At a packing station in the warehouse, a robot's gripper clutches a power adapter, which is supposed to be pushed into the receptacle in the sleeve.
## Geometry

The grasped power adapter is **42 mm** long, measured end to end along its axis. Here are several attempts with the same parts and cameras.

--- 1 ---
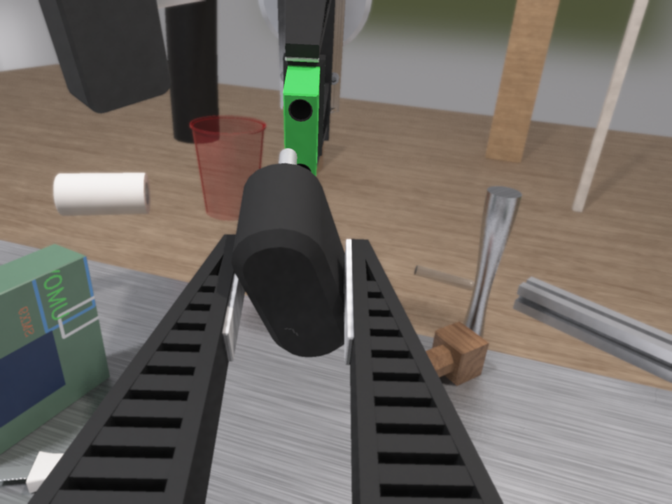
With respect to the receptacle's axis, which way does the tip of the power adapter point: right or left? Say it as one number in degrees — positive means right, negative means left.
-2

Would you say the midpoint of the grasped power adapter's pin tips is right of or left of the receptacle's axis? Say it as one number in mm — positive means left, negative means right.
-0.9

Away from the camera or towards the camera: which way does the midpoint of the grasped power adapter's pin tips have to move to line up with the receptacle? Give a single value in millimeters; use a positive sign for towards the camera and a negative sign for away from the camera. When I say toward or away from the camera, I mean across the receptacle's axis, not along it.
6.1

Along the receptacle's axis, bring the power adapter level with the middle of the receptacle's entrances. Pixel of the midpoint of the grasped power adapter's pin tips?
[301, 162]

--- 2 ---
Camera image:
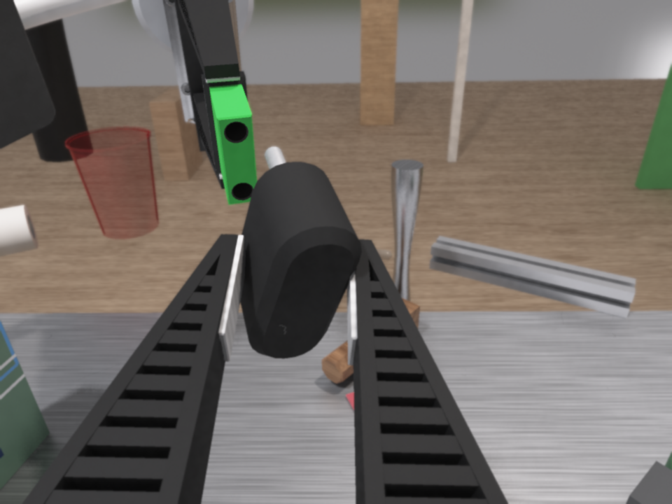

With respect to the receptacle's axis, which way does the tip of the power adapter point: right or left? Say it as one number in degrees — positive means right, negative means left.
-1

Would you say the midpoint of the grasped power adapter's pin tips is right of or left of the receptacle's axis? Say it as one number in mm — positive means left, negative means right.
-4.7

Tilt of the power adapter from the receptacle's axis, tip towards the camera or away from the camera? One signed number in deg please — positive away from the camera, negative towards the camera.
0

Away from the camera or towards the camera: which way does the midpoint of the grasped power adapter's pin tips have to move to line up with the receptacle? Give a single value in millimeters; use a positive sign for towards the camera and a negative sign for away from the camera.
1.0

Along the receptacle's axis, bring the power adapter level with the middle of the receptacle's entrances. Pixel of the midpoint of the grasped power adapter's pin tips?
[257, 161]

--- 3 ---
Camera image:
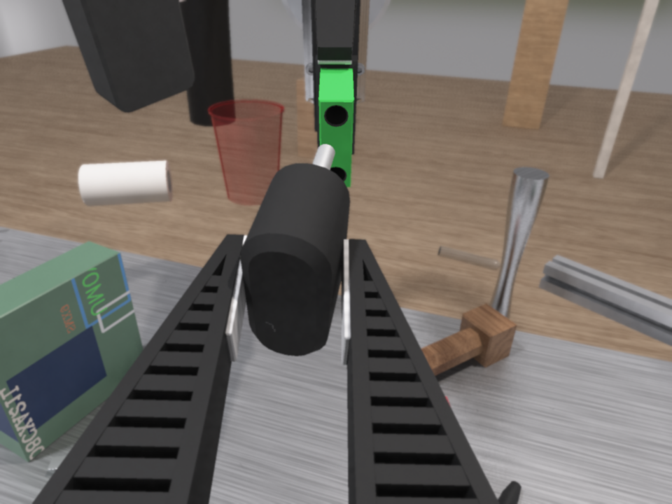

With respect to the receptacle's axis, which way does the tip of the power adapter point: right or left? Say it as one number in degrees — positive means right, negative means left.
10

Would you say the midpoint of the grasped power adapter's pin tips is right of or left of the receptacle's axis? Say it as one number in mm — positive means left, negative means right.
2.6

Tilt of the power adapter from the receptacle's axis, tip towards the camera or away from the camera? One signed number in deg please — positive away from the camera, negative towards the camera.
0

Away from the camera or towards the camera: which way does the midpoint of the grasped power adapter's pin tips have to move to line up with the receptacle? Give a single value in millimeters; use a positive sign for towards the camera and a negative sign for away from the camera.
2.9

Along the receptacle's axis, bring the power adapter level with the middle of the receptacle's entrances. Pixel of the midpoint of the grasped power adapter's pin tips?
[326, 156]
